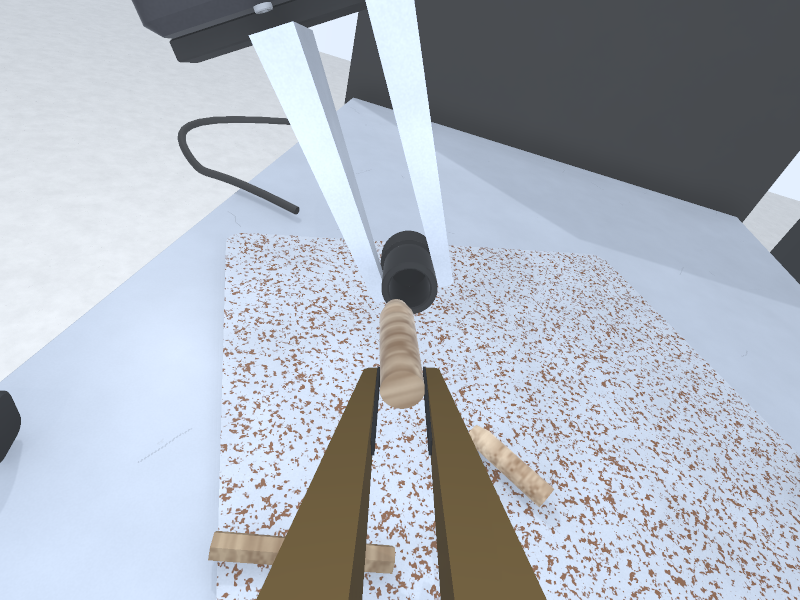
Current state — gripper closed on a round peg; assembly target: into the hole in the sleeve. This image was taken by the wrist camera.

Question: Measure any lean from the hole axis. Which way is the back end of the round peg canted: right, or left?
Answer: It's canted right.
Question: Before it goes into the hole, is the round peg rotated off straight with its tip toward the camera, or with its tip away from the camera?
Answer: It's rotated with its tip toward the camera.
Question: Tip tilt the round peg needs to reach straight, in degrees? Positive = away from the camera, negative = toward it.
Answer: +1.9°
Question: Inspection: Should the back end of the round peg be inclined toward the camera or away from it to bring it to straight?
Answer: The back end should be inclined 1.9° toward the camera.
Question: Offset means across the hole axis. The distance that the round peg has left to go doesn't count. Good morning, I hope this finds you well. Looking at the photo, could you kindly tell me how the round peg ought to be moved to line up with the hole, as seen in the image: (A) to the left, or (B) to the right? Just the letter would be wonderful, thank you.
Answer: B
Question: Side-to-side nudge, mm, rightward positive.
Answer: 4.7 mm
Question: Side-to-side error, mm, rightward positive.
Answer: -4.7 mm
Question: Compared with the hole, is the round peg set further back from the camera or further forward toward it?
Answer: Further back
